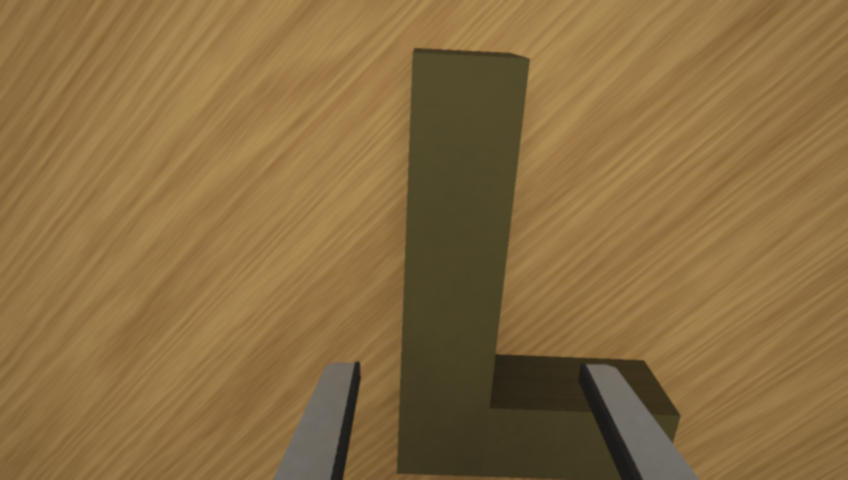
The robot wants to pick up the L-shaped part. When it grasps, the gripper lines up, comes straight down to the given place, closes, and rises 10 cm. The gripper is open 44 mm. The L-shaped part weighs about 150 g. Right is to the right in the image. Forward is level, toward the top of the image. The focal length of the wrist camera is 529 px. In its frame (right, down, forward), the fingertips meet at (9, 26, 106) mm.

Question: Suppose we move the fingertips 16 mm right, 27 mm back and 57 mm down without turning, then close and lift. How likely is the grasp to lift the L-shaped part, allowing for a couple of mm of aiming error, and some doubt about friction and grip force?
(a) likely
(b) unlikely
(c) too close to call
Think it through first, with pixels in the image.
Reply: Open fingertips: (432, 332) and (570, 333)
Their height above the table: 20 mm
Way in: a finger hits the L-shaped part at (430, 345).
Answer: b
